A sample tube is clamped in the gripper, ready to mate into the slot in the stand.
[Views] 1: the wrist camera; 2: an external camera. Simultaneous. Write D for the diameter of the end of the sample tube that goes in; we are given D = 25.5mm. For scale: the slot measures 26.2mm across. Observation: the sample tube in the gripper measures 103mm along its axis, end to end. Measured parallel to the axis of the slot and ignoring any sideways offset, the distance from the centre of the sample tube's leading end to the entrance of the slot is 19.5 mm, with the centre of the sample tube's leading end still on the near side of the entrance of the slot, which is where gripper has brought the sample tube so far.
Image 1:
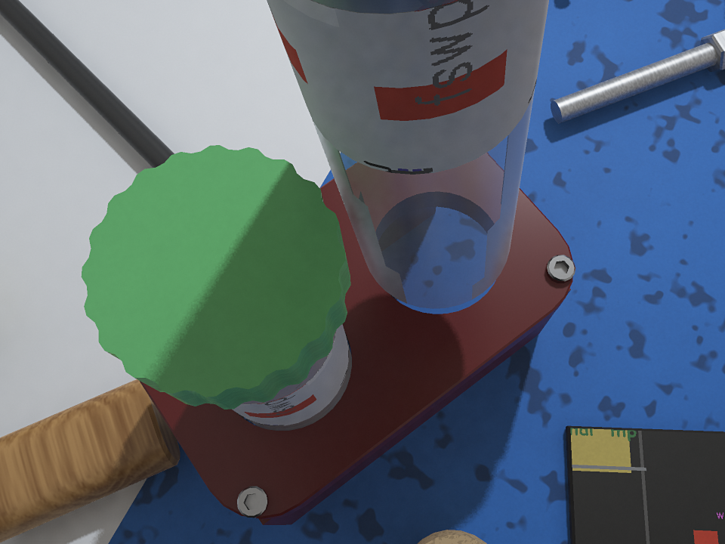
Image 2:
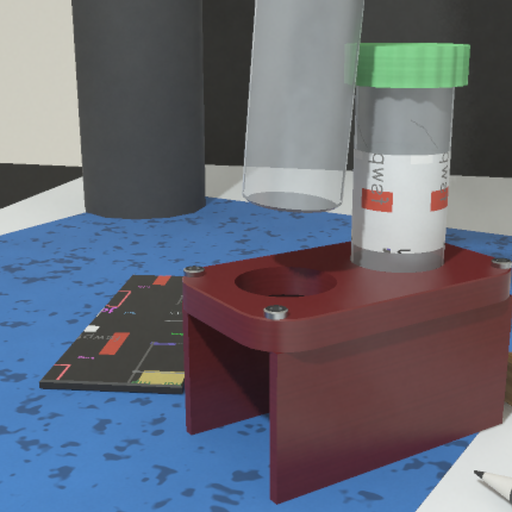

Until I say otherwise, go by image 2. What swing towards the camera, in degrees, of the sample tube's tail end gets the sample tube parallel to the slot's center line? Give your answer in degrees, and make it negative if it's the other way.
-1
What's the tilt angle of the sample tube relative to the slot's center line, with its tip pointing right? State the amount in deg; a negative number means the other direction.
-5
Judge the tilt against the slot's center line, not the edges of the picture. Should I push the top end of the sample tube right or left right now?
Left
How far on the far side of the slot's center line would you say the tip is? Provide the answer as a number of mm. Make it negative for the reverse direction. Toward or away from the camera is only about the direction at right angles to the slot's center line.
5
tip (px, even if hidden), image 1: [435, 239]
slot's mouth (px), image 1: [436, 251]
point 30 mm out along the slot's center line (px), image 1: [444, 187]
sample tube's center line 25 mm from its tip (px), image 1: [428, 175]
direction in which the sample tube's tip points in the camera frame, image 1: [0.13, 0.32, 0.94]
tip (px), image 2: [291, 201]
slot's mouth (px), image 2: [285, 281]
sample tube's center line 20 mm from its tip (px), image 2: [299, 122]
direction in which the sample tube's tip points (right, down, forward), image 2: [-0.08, 0.95, 0.31]
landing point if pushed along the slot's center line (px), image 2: [291, 275]
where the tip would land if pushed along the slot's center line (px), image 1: [431, 275]
